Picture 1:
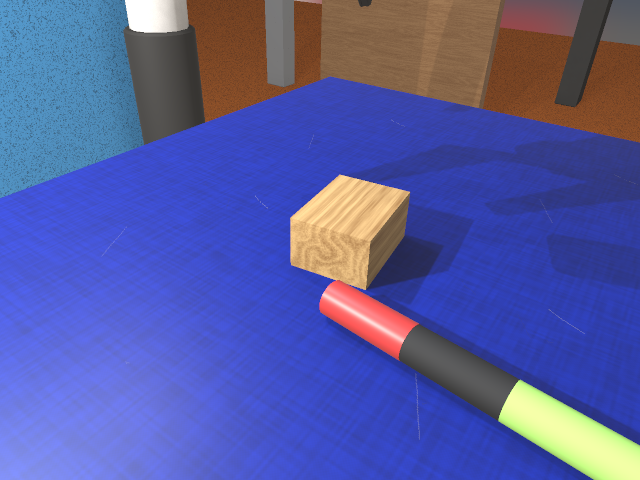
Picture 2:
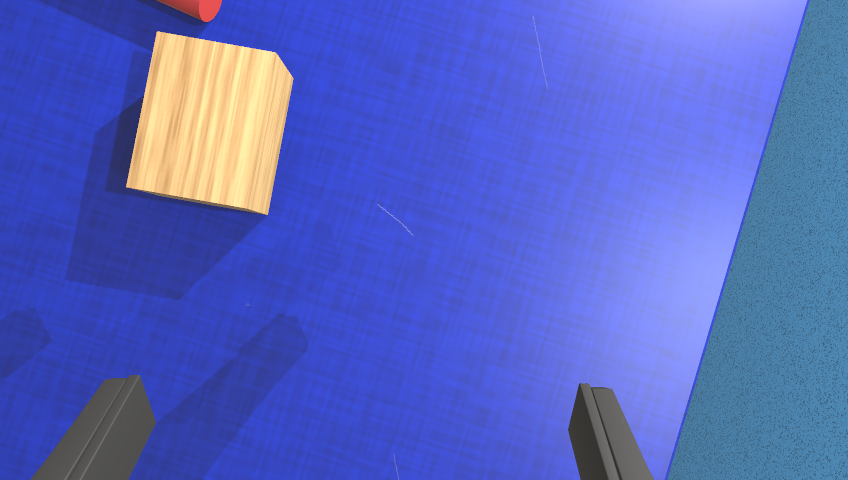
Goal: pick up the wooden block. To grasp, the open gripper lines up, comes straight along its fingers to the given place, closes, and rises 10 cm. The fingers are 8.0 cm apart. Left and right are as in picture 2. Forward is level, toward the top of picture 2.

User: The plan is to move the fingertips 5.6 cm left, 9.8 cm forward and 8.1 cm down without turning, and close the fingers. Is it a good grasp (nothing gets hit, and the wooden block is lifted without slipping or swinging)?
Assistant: Yes.

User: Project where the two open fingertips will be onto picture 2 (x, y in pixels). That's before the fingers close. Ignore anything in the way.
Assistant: (98, 45) and (337, 51)
